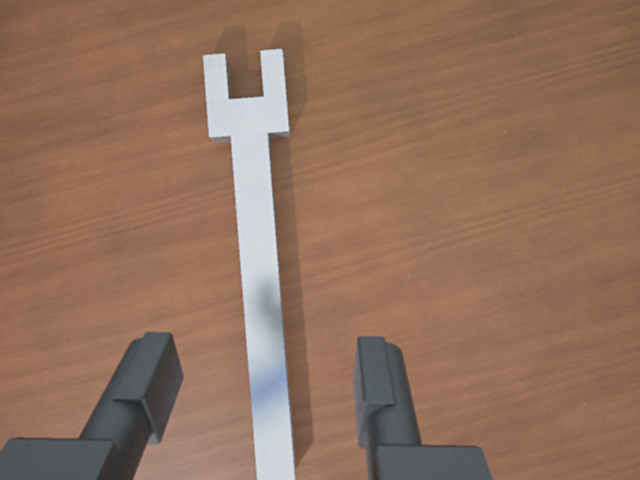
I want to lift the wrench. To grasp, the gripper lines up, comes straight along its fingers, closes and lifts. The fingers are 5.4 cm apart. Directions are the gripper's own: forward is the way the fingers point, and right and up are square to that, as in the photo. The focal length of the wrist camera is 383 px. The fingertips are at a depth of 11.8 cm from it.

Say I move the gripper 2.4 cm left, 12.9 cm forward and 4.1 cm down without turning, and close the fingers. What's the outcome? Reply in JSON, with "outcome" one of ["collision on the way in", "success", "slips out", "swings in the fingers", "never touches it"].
{"outcome": "success"}

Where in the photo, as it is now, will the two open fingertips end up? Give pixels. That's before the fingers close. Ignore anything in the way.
(215, 237) and (299, 238)

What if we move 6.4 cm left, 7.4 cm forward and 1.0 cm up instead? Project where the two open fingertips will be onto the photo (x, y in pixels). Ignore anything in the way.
(85, 207) and (204, 210)

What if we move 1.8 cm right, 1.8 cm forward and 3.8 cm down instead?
(254, 382) and (389, 385)
